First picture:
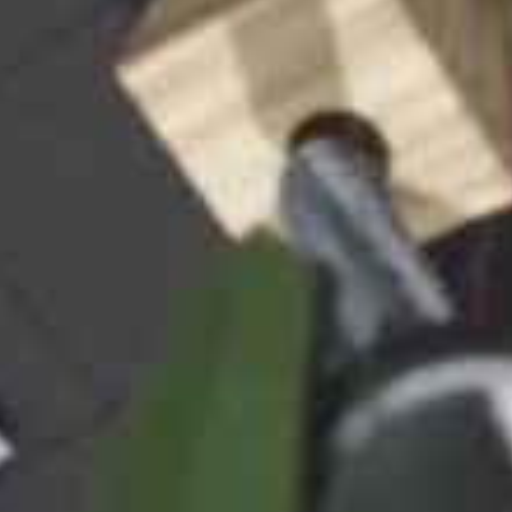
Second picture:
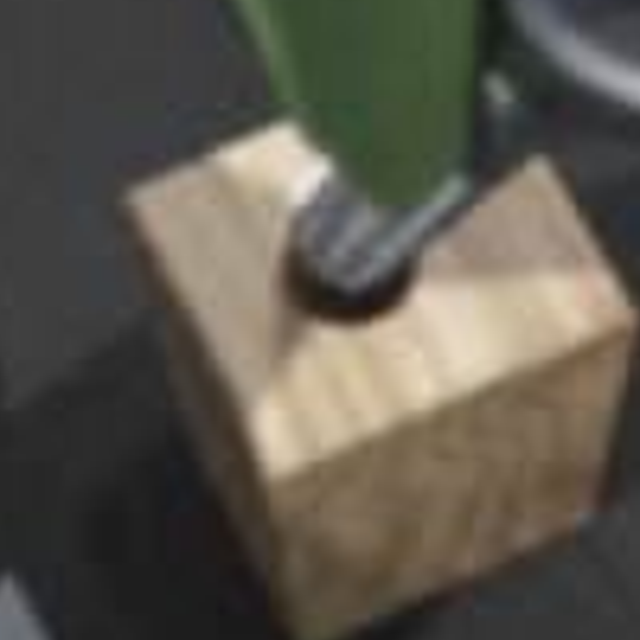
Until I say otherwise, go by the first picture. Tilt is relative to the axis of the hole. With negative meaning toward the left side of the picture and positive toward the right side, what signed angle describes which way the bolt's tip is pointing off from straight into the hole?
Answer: -10°

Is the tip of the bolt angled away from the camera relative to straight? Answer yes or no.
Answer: yes

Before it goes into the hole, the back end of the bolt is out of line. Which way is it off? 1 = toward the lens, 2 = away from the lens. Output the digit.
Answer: 1
